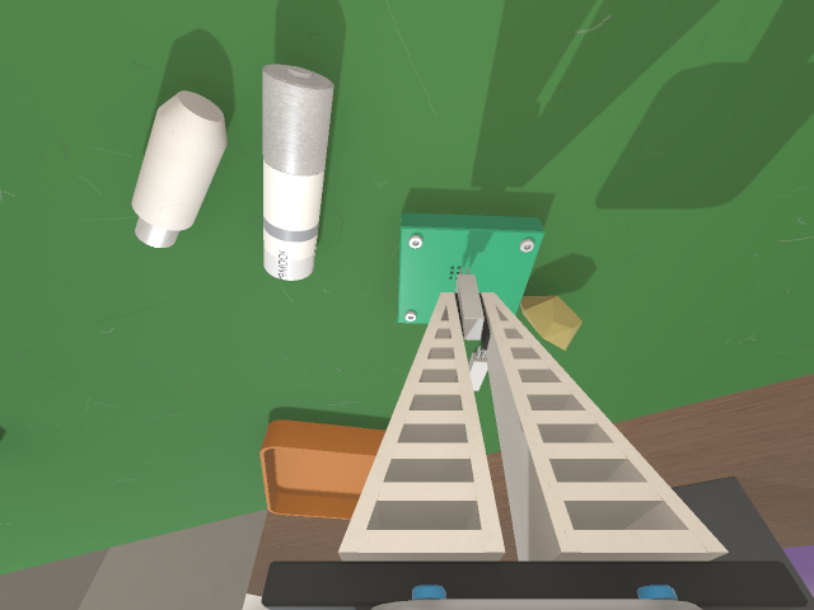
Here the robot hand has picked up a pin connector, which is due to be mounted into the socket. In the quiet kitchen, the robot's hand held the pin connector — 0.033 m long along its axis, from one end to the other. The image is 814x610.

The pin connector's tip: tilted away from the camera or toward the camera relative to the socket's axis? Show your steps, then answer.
Tip at [463, 274]
30 mm back along its center line: [471, 323]
If it were straight, that would be at [474, 333]
The difference has a component of 9.1 px toward the camera
At about 2.16 px/mm, that's 9.1 / 2.16 = 4.2 mm
Its tail end leans asin(4.2 / 30) = 8° that way, so its tip points away from the camera
Final answer: Away

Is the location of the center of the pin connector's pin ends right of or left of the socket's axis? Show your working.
Tip at [463, 274], socket at [455, 273]
Gap along the axis ≈ 3.4 mm
Pushed straight in, it lands at [462, 269]
Its miss has a component of 7.8 px right
Scale that way ≈ 2.62 px/mm
Offset = 7.8 / 2.62 = 3.0 mm
Final answer: Right

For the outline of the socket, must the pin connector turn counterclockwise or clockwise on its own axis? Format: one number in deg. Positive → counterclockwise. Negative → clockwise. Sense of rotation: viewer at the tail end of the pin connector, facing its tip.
-2

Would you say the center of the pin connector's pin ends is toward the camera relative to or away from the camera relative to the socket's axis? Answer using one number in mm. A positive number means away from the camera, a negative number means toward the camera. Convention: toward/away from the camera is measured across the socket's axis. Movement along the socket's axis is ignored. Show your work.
Tip at [463, 274], socket at [455, 273]
Gap along the axis ≈ 3.4 mm
Pushed straight in, it lands at [462, 269]
Its miss has a component of 2.6 px toward the camera
Scale that way ≈ 2.03 px/mm
Offset = 2.6 / 2.03 = 1.3 mm
Final answer: -1.3
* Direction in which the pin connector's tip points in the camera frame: [0.04, -0.58, 0.82]
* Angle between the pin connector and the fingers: 8 degrees
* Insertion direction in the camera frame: [0.00, -0.68, 0.73]
